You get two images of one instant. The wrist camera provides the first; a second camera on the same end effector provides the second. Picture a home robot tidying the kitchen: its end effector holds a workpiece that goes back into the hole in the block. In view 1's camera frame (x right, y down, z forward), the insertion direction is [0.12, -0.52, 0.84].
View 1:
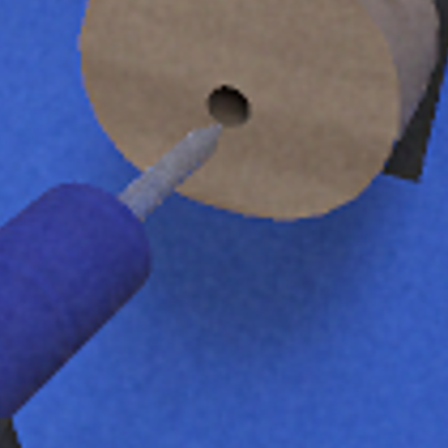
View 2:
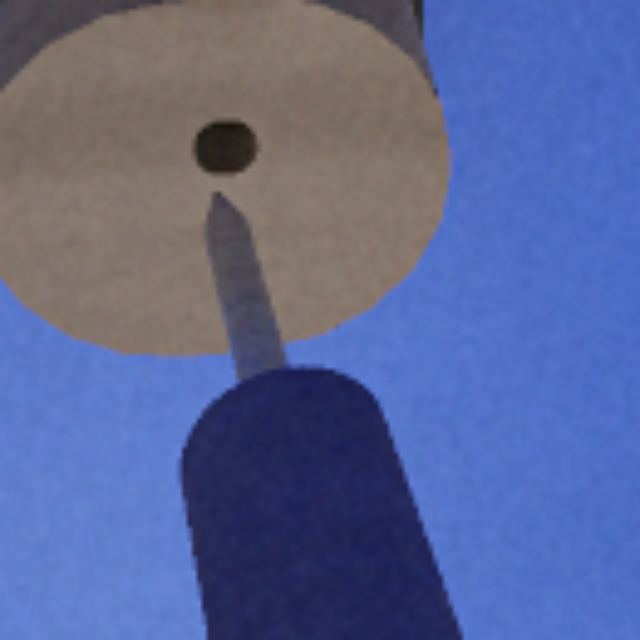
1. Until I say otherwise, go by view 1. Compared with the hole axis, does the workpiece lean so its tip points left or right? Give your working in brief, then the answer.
Tip at (220, 126)
30 mm back along its center line: (41, 287)
If it were straight, that would be at (85, 287)
The difference has a component of 46.8 px left
At about 13.92 px/mm, that's 46.8 / 13.92 = 3.4 mm
Its rear end leans asin(3.4 / 30) = 7° that way, so its tip points right
=> right
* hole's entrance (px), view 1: (228, 107)
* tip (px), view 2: (216, 193)
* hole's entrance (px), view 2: (225, 147)
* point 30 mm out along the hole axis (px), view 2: (251, 520)
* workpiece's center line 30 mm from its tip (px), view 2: (315, 571)
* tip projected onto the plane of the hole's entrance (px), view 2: (214, 151)
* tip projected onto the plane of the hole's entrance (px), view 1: (236, 107)

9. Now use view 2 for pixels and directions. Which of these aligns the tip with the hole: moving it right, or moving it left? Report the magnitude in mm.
right, 0.7 mm

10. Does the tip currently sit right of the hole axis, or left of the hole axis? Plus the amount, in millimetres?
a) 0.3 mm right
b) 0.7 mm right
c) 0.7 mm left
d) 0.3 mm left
c
